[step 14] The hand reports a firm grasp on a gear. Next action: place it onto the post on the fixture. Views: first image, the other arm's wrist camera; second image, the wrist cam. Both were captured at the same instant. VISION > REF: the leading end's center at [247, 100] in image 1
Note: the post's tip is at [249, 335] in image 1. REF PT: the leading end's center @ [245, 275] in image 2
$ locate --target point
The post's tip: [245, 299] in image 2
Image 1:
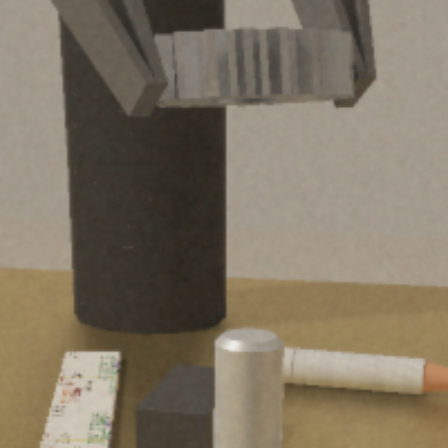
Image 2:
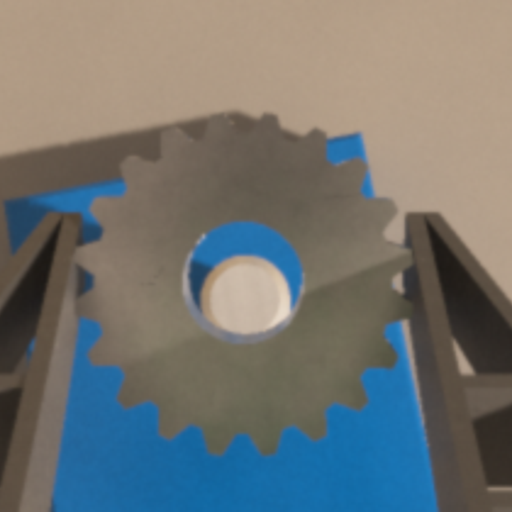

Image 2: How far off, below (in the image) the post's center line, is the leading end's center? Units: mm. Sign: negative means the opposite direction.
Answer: 0
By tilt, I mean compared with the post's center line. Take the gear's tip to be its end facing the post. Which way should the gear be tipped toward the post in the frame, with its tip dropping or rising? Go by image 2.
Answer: dropping
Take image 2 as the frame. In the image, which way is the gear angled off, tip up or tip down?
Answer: Tip up
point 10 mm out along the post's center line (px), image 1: [250, 272]
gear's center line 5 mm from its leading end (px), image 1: [245, 64]
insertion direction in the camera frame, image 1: [-0.05, 0.93, 0.36]
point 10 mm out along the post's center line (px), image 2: [242, 293]
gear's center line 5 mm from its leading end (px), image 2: [243, 279]
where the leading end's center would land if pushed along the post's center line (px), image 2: [254, 299]
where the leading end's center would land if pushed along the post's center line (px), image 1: [243, 336]
